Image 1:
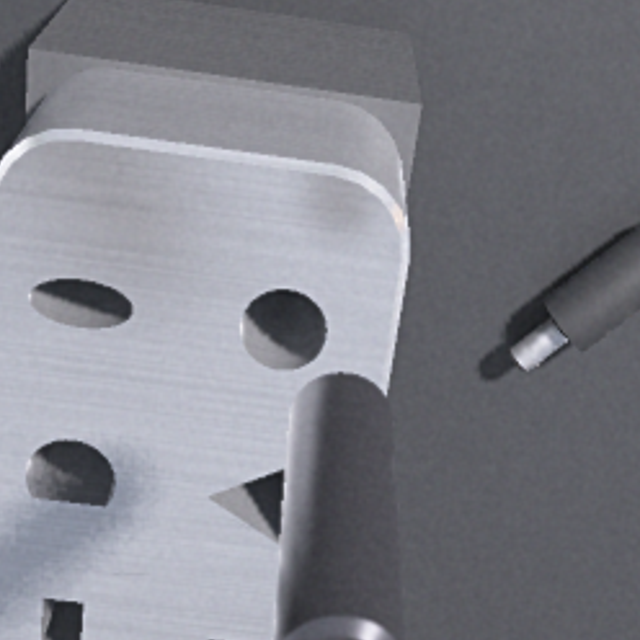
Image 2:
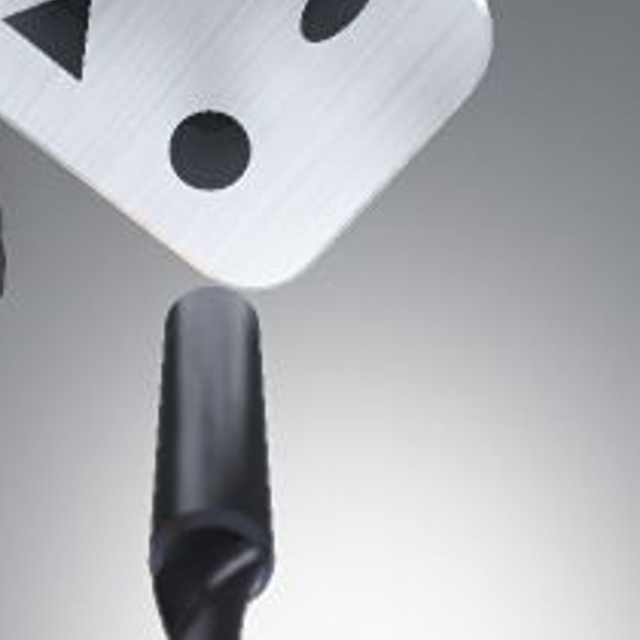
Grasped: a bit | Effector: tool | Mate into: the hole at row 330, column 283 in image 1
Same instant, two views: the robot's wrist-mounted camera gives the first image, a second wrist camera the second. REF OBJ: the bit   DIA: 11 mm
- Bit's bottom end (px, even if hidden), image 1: (341, 415)
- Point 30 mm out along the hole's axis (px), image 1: (274, 429)
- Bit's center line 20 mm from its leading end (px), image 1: (340, 502)
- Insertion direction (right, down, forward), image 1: [0.00, -0.49, 0.87]
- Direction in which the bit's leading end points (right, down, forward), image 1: [0.00, -0.49, 0.87]
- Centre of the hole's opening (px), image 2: (209, 151)
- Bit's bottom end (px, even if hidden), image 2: (212, 326)
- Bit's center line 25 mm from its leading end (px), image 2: (212, 427)
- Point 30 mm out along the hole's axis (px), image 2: (209, 229)
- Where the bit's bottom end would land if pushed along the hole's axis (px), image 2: (212, 215)
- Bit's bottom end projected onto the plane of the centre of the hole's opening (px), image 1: (341, 293)

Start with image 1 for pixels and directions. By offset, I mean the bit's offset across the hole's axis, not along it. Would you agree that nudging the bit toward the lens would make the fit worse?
Yes

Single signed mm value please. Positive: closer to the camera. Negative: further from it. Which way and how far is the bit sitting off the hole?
5.5
